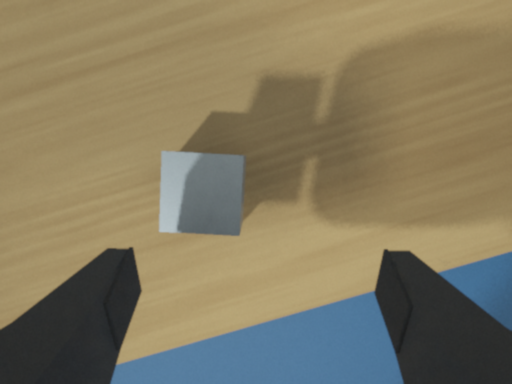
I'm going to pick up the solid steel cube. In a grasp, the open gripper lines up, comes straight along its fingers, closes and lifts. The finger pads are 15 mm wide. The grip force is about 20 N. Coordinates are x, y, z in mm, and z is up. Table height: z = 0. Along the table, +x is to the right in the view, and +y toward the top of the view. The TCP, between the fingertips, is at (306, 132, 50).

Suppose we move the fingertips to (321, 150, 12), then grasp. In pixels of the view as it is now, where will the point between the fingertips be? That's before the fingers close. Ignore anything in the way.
(300, 188)

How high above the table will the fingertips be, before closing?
12 mm

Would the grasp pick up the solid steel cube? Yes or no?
No

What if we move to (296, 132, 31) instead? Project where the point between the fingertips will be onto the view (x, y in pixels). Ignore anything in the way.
(226, 251)
